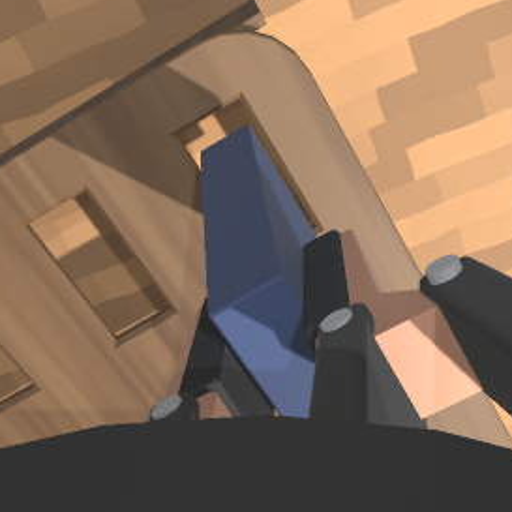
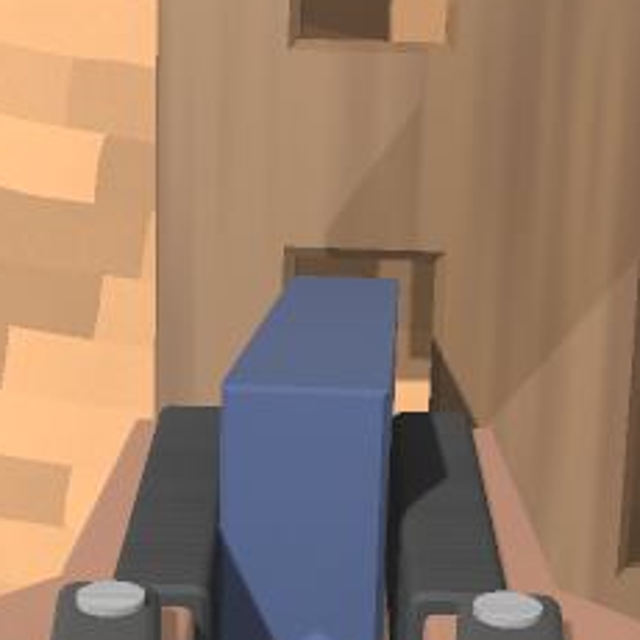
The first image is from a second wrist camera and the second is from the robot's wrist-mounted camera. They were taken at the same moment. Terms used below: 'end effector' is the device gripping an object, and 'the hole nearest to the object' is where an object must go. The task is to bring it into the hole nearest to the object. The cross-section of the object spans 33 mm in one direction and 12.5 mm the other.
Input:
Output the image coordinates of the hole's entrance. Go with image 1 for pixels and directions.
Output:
(249, 184)
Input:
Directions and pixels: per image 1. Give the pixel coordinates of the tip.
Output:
(260, 195)
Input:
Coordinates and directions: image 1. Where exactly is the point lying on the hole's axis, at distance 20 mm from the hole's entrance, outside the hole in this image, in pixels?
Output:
(254, 214)
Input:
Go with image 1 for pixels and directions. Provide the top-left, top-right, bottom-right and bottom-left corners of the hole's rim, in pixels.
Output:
(176, 137), (239, 99), (317, 228), (257, 262)
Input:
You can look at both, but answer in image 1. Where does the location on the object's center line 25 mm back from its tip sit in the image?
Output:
(269, 237)
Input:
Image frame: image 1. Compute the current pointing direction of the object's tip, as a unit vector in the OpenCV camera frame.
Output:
[-0.10, -0.47, 0.88]
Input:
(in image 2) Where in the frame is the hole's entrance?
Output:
(359, 412)
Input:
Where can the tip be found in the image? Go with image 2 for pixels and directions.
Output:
(341, 414)
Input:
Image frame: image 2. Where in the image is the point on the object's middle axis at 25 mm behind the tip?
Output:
(332, 457)
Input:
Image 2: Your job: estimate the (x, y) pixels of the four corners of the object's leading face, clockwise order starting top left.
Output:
(296, 279), (395, 282), (384, 545), (290, 541)
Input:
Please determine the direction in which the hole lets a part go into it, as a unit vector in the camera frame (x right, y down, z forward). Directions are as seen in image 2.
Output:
[0.06, -0.25, 0.97]
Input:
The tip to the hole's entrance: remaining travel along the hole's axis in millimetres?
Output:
7.9 mm
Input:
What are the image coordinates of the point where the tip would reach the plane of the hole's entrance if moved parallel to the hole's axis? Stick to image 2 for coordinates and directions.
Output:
(344, 402)
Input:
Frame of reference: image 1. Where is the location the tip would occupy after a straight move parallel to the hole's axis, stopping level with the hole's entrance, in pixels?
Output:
(258, 184)
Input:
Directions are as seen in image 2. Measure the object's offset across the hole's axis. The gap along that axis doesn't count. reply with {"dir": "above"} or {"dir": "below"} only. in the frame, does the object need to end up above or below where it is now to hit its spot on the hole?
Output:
{"dir": "below"}
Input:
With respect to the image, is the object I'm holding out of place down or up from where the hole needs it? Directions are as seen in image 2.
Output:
up
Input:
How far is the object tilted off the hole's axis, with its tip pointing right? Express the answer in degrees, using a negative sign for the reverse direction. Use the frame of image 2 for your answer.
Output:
0
